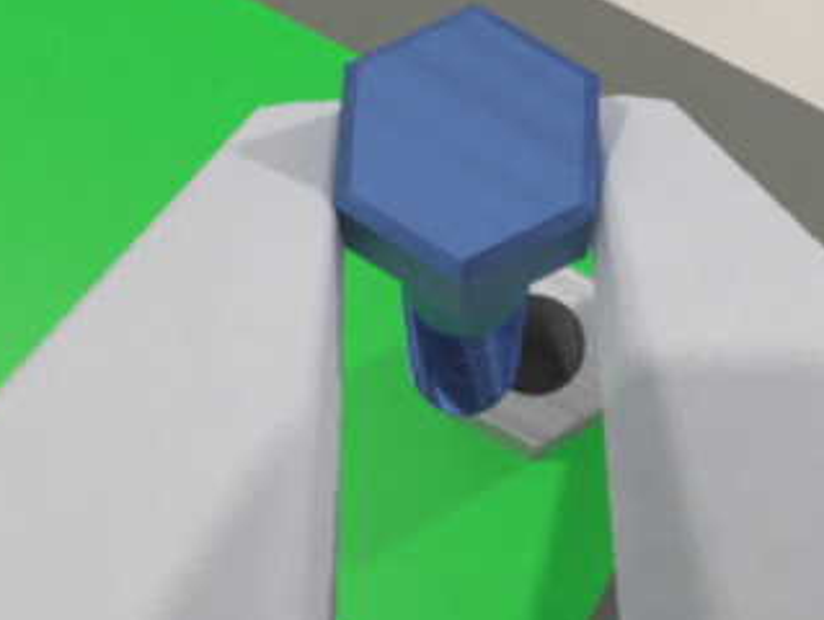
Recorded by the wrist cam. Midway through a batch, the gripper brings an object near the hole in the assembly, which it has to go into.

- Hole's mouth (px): (533, 344)
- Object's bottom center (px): (463, 365)
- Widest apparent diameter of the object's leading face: 105 px
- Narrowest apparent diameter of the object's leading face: 102 px
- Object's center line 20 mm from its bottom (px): (464, 294)
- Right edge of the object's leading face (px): (515, 365)
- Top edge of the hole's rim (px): (533, 293)
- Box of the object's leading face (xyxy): [411, 314, 515, 416]
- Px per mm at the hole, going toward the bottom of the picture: 12.1
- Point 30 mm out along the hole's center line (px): (548, 260)
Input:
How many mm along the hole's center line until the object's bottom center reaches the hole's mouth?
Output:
Hard to tell when looking along the axis: roughly 10 to 26 mm. A look from the side would settle it.
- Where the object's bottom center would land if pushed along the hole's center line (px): (464, 395)
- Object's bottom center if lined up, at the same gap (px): (539, 309)
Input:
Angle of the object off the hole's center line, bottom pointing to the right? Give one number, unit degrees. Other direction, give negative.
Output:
-1
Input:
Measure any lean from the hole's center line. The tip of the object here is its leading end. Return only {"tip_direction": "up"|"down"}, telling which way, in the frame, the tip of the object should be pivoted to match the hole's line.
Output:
{"tip_direction": "up"}
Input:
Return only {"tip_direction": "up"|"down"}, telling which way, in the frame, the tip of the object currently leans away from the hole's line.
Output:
{"tip_direction": "down"}
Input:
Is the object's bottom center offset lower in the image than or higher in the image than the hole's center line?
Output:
Lower
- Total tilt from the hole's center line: 3°
